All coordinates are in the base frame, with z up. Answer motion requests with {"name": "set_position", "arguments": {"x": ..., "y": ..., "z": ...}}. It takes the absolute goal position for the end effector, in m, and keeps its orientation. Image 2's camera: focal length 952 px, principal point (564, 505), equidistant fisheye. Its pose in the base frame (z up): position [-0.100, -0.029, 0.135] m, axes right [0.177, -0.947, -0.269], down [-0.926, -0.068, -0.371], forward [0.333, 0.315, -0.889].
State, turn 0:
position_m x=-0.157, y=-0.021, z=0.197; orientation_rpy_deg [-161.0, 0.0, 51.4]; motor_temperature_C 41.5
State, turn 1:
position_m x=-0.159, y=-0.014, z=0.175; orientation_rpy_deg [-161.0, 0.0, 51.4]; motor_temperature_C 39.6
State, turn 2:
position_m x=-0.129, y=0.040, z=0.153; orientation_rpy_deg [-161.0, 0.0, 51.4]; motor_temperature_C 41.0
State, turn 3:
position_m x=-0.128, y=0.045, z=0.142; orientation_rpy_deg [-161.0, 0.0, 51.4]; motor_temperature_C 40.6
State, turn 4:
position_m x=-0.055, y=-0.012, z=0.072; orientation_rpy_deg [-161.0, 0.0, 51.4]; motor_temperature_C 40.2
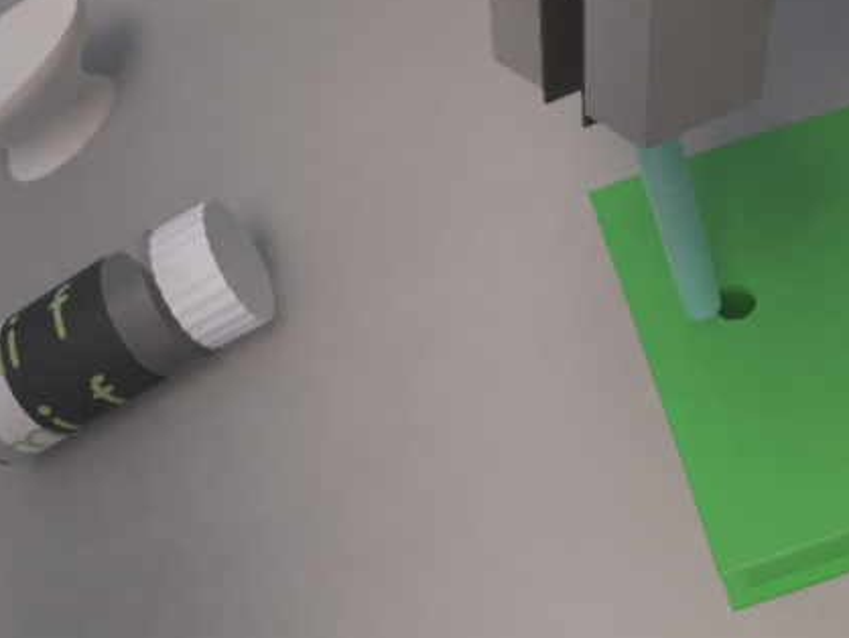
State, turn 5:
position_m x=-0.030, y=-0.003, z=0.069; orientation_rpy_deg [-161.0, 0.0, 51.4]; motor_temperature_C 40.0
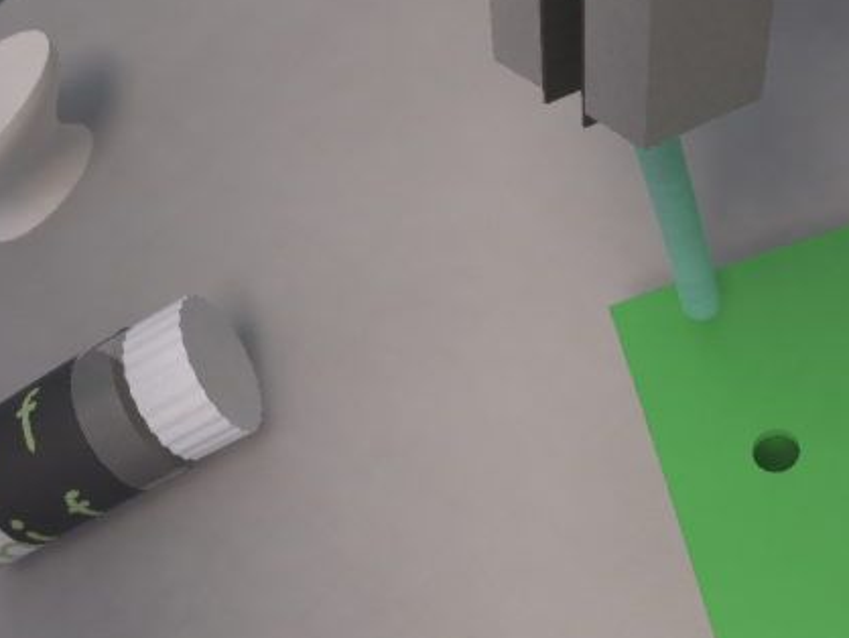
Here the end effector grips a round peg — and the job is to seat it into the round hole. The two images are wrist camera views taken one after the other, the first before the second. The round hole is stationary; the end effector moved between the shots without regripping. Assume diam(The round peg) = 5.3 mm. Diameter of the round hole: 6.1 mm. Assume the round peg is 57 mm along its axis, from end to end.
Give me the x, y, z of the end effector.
x=-0.030, y=-0.003, z=0.069
